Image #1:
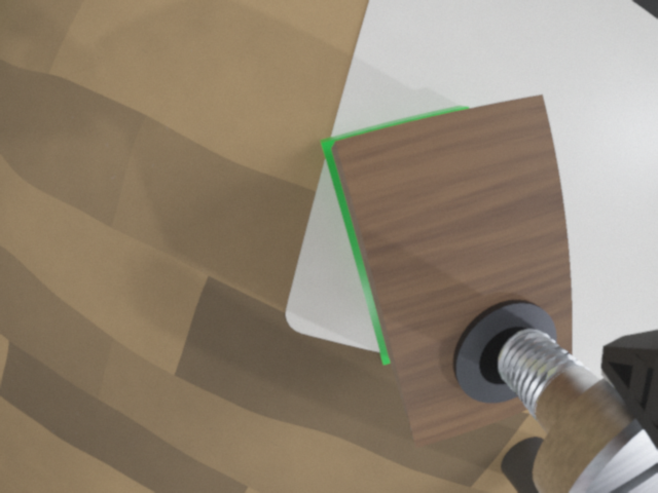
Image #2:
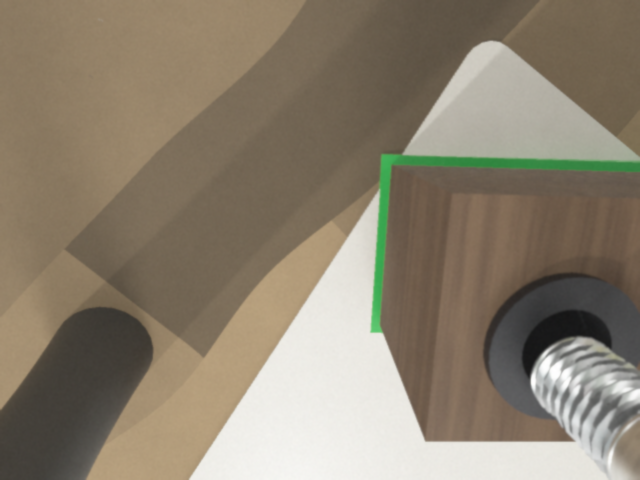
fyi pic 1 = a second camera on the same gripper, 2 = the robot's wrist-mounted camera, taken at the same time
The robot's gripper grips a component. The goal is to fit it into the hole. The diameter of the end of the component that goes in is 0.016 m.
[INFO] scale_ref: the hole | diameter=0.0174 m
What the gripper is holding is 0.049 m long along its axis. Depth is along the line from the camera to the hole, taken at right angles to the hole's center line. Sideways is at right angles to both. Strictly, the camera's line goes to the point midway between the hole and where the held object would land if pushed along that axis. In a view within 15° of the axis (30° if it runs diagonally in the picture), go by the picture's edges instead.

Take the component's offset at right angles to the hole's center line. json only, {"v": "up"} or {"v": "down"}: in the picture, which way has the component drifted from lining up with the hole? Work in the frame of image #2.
{"v": "down"}
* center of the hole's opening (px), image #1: (509, 356)
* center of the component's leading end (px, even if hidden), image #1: (523, 355)
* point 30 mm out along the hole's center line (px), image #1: (568, 426)
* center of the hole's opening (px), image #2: (566, 351)
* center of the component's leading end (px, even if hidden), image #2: (569, 372)
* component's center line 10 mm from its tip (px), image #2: (606, 405)
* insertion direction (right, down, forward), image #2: [-0.04, -0.26, 0.97]
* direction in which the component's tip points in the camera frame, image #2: [-0.08, -0.26, 0.96]
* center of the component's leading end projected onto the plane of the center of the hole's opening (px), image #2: (563, 367)
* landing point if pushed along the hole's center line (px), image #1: (520, 352)
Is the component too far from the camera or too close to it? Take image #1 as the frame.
Too far from the camera, by 1.7 mm.
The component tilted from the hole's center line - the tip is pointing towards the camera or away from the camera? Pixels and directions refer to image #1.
away
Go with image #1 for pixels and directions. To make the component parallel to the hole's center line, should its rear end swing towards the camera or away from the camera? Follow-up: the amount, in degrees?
2 deg away
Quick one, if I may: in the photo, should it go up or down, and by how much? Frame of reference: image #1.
Down, 2.9 mm
